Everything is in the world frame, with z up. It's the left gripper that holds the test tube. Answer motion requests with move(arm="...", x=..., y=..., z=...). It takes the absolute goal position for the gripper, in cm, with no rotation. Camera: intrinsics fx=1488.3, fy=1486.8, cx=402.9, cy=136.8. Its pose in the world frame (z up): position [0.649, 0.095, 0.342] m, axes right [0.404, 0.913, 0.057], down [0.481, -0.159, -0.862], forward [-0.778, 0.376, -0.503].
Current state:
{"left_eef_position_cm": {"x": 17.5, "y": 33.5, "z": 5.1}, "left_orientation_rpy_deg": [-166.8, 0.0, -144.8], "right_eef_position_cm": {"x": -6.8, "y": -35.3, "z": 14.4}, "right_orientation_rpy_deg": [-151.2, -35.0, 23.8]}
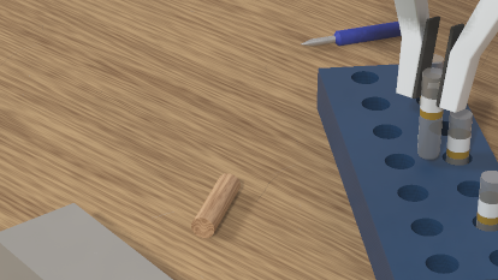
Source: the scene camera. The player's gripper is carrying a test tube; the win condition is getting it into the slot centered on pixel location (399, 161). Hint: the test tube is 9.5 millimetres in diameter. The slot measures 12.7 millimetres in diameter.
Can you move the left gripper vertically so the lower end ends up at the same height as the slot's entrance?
move(arm="left", x=17.5, y=33.5, z=4.7)
